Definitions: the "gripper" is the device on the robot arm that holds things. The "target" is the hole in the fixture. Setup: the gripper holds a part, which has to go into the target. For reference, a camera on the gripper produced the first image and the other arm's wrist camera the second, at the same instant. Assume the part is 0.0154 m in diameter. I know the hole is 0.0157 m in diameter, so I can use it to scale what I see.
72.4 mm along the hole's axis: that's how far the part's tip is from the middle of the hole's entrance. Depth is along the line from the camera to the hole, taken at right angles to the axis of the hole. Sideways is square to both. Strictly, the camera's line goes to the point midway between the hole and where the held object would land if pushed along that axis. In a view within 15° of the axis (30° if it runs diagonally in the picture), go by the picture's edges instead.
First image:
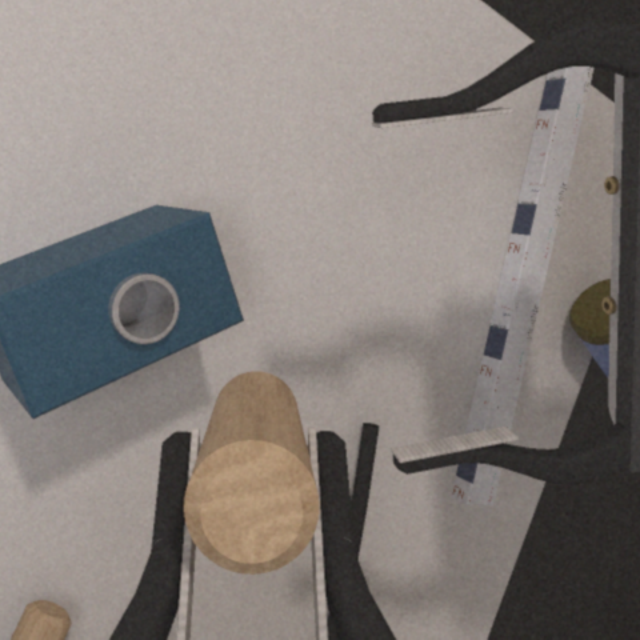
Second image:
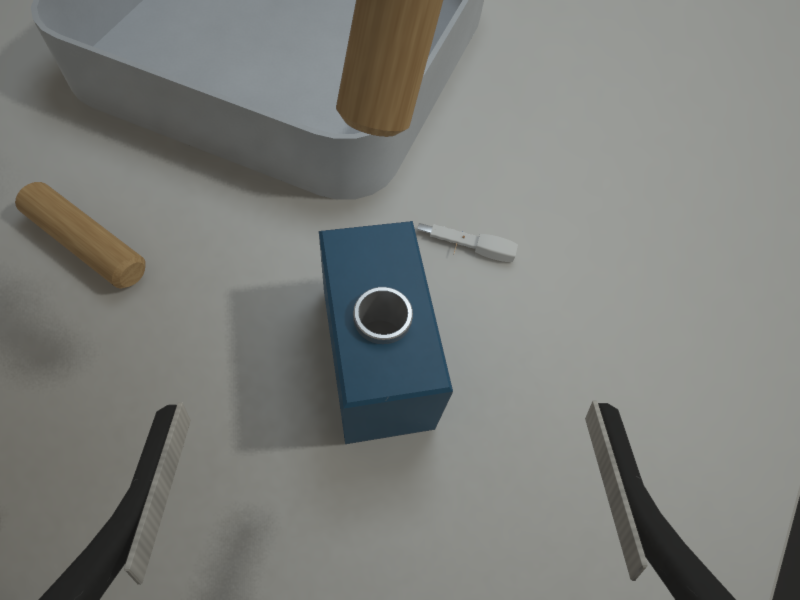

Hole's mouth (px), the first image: (147, 309)
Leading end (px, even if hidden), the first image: (256, 410)
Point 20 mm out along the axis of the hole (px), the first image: (175, 322)
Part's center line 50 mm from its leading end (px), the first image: (252, 485)
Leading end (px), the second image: (371, 125)
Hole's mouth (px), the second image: (383, 312)
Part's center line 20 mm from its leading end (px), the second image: (394, 20)
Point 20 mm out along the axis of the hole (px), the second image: (386, 279)
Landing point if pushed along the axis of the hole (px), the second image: (364, 295)
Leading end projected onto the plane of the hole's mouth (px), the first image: (130, 336)

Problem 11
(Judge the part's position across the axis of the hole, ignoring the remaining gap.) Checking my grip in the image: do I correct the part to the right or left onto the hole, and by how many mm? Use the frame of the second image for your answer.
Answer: Right, 6.4 mm

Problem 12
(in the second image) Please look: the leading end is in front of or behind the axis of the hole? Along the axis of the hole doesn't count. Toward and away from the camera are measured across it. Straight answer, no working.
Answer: Behind

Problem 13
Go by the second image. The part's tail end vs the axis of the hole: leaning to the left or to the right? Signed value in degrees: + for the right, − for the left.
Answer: 9

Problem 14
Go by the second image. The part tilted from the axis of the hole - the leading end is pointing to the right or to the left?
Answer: Left

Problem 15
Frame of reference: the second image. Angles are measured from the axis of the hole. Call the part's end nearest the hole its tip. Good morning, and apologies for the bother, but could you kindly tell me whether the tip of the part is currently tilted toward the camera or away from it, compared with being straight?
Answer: Toward

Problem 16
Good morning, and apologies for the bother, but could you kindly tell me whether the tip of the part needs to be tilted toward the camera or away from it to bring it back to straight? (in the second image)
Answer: Away
